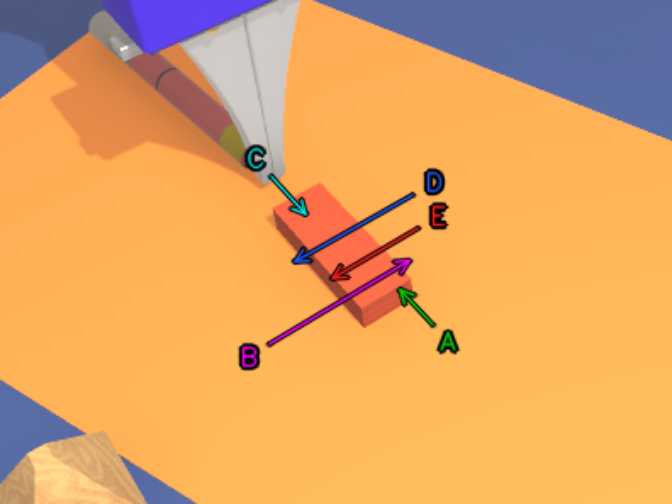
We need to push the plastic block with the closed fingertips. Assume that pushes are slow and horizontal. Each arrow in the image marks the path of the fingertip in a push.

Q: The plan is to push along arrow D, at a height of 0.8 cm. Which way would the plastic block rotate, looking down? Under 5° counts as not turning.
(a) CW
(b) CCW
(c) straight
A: b
